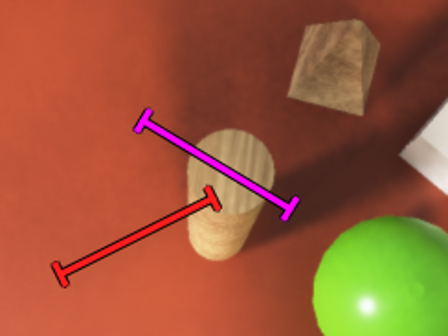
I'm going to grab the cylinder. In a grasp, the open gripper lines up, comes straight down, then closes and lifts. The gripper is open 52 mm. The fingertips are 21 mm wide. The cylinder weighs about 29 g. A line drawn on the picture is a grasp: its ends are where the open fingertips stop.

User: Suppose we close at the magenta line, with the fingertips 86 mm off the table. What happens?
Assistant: It's held firmly, and lifts cleanly.
